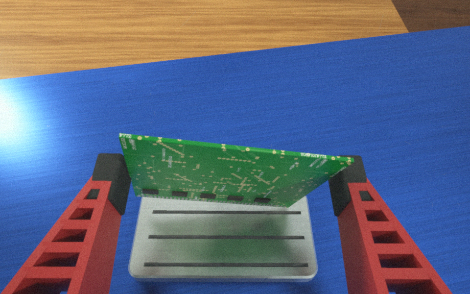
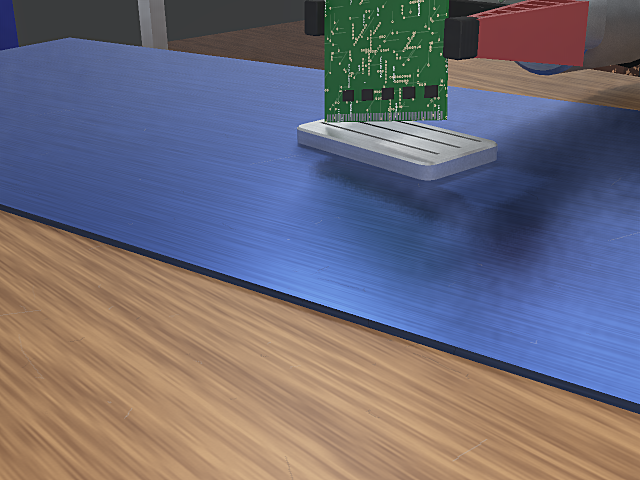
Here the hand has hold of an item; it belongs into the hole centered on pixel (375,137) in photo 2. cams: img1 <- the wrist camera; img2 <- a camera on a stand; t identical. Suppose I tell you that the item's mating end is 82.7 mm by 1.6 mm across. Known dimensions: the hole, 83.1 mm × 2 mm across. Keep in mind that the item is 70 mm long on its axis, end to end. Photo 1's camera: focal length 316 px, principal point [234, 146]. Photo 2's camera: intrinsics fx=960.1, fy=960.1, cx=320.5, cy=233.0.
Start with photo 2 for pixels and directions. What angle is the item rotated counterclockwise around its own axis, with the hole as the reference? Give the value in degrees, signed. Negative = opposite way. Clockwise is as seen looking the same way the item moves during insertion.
0
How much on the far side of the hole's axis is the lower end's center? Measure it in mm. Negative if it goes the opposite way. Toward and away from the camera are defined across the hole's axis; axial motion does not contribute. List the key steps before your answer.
Photo 2: lower end at [381, 121], hole at [375, 137]
Photo 1: lower end at [215, 201], hole at [227, 212]
Let g be the gap along the axis, d the offset away from photo 2's camera, and s the offset to the right in photo 2
s ≈ 2.8 mm
In photo 2 it looks 7.4 mm out along the axis: 0.96 g + 0.27 d = 7.4
In photo 1 it looks 6.1 mm out along the axis: 0.42 g - 0.63 d - 0.65 s = 6.1
Solving: g = 9.5 mm, d = -6.3 mm
So: -6.3
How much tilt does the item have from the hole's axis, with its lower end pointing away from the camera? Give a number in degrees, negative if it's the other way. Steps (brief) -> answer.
If it were straight, the item would be seen about 75° from end-on
It's seen about 91° from end-on
Its upper end leans 91 - 75 = 16° away from the camera, so its lower end points toward the camera
So: -16
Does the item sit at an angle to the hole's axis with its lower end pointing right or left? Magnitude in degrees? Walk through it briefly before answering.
Lower end at [381, 121]
50 mm back along its center line: [382, 14]
If it were straight, that would be at [380, 14]
The difference has a component of 2.0 px right
At about 2.17 px/mm, that's 2.0 / 2.17 = 0.9 mm
Its upper end leans asin(0.9 / 50) = 1° that way, so its lower end points left
So: Left, 1 degree
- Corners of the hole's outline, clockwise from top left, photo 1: [155, 210], [298, 211], [298, 214], [155, 213]
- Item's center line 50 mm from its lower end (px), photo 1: [233, 168]
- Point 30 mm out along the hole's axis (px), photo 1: [226, 185]
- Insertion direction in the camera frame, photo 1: [-0.02, 0.59, 0.80]
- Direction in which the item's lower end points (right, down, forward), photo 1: [-0.20, 0.41, 0.89]
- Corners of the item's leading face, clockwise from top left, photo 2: [326, 122], [441, 120], [444, 120], [329, 122]
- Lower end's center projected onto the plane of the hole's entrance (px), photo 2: [381, 140]
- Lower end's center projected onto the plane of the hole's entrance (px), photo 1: [215, 208]
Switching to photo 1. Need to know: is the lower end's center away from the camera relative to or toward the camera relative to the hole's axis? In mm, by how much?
Away, 2.6 mm
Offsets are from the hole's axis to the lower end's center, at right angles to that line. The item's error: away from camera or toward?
Away from the camera.
